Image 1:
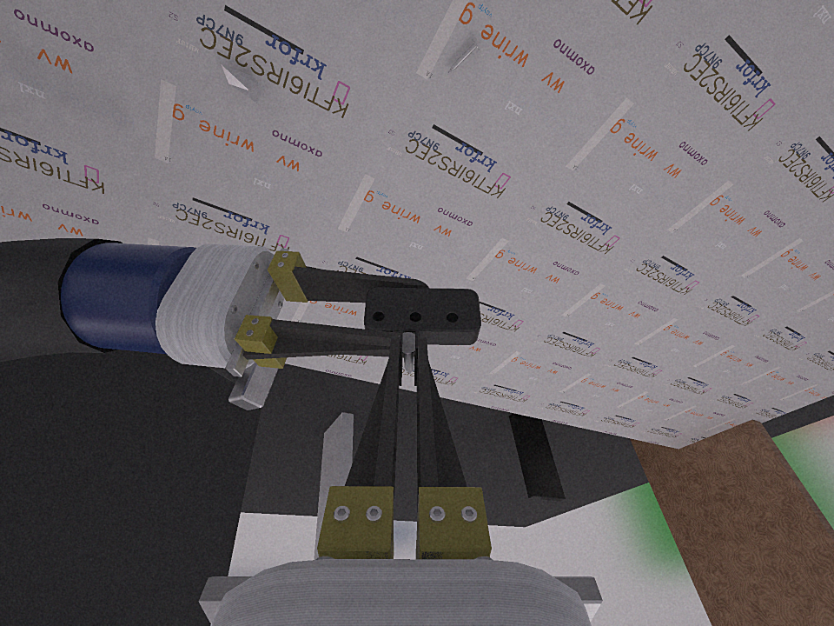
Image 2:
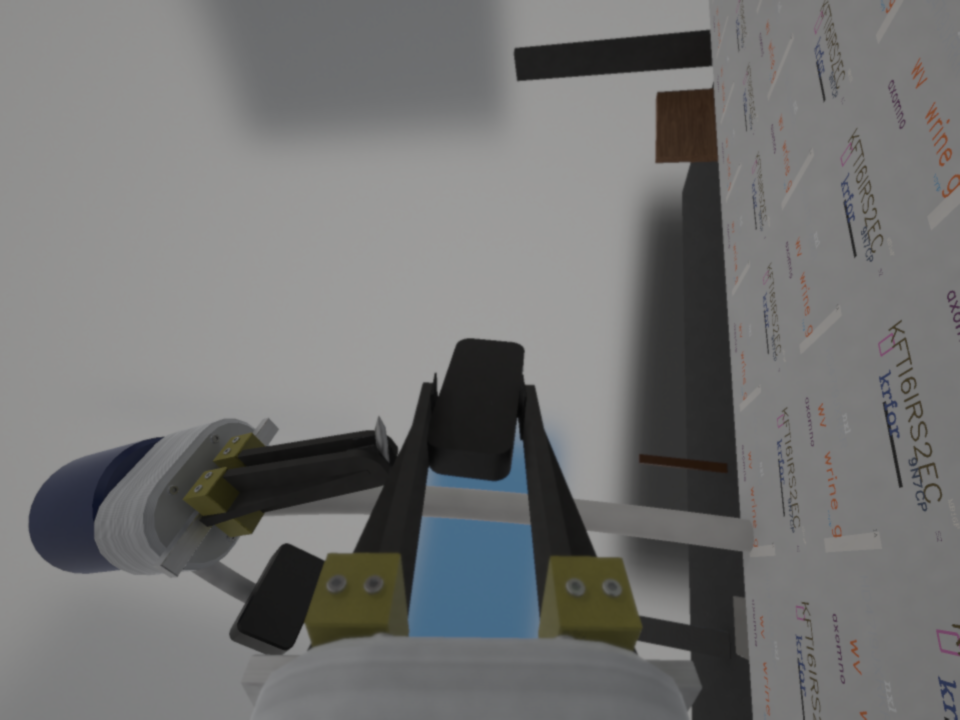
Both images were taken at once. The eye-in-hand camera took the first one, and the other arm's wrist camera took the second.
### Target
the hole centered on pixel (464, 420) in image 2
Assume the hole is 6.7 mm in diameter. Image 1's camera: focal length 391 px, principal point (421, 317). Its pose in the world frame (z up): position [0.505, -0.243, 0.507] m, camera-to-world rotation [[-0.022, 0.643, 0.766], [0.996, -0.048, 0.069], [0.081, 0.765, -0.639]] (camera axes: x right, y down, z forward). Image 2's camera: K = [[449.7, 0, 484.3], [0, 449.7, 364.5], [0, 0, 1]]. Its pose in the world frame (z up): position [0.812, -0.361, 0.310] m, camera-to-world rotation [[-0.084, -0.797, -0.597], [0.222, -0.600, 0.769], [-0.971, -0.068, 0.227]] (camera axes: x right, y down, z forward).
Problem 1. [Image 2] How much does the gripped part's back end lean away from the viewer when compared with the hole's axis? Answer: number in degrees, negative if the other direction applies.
-1

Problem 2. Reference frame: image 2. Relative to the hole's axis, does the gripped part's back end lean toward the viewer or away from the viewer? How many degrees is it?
Toward, 1°

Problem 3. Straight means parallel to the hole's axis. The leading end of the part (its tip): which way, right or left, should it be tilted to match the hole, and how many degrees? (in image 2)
Left, 3°

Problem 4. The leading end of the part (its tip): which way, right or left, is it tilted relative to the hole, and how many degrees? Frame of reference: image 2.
Right, 3°

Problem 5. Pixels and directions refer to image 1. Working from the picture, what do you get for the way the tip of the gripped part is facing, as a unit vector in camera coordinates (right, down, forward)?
[0.00, 0.53, 0.85]

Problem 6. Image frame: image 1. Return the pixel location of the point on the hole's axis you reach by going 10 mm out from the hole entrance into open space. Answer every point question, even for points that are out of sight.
(415, 306)

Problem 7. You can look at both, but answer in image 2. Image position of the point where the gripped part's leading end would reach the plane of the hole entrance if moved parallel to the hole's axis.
(378, 415)

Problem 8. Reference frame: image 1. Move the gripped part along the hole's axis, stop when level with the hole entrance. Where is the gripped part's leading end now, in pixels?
(409, 373)

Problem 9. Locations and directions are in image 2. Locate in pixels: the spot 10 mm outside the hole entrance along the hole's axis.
(464, 437)

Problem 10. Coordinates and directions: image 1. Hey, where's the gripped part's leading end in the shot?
(409, 373)

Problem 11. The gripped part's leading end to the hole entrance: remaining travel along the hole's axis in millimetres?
0.2 mm

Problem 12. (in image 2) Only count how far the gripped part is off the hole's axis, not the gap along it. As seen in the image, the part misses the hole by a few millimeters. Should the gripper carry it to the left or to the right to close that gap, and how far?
To the right, 35.6 mm

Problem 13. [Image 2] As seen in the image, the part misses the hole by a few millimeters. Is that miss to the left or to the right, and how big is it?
To the left, 35.6 mm

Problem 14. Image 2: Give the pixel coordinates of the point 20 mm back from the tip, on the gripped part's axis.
(382, 448)

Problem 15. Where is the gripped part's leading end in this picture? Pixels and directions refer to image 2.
(378, 416)

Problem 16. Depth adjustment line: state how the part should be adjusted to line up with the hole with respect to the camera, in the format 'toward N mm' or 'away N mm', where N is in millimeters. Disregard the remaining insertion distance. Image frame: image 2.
toward 9.4 mm

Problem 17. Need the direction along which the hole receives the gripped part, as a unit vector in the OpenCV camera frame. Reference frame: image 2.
[0.01, -0.79, -0.62]

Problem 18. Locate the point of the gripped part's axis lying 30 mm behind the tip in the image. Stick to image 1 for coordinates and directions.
(407, 346)

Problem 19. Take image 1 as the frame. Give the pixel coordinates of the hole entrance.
(415, 316)

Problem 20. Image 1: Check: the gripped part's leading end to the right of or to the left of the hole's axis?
Left

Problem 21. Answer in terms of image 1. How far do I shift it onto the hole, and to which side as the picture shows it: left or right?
2.4 mm to the right
